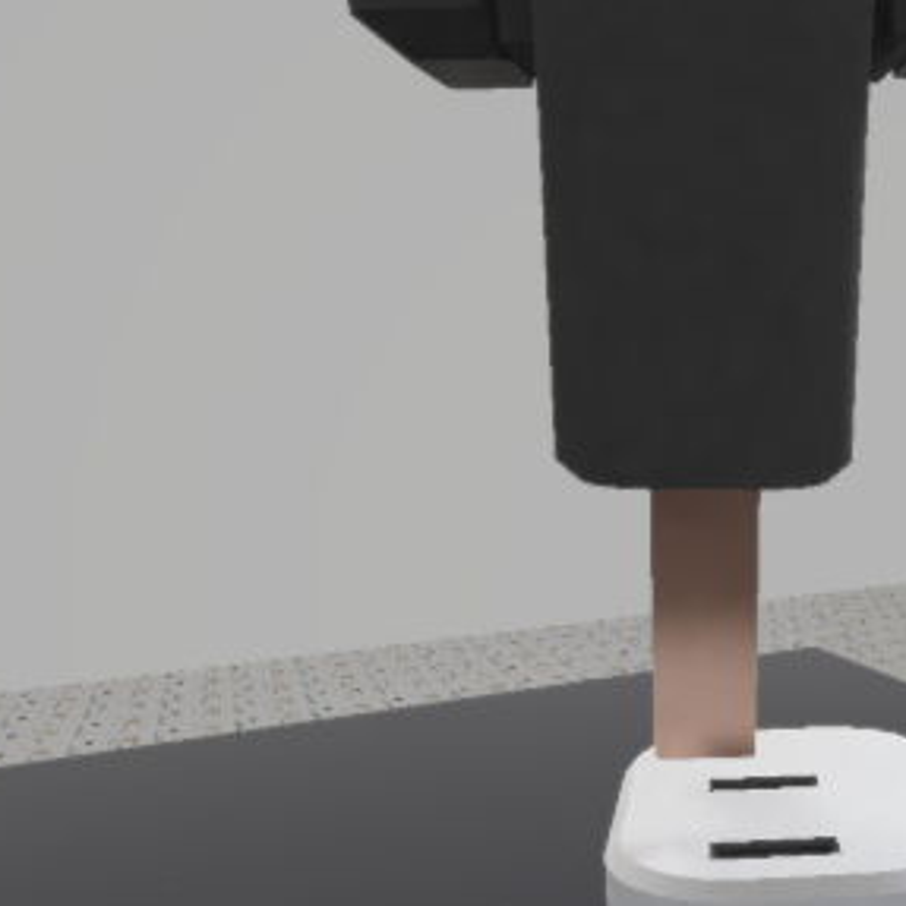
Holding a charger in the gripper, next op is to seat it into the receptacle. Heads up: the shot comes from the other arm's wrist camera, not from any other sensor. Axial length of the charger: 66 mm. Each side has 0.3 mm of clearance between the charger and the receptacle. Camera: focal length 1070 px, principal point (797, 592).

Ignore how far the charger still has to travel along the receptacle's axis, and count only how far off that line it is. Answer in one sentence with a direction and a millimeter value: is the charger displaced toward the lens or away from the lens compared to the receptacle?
It is displaced 5.5 mm away from the lens.
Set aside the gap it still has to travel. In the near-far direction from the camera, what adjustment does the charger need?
Move it nearer the camera.
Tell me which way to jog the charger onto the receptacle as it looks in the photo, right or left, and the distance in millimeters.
Right, 4.0 millimeters
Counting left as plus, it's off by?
4.0 mm
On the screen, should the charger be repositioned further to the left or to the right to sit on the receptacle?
It should be repositioned further to the right.
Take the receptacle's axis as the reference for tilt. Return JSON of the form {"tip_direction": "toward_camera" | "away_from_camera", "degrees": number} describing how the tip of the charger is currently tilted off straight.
{"tip_direction": "away_from_camera", "degrees": 12}
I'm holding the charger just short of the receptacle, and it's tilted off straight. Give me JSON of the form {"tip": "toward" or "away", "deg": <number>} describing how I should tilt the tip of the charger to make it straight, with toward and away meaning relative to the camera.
{"tip": "toward", "deg": 12}
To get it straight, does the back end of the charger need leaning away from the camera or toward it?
Away from the camera
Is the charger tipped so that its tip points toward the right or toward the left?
Its tip points toward the left.
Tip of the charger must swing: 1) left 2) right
2
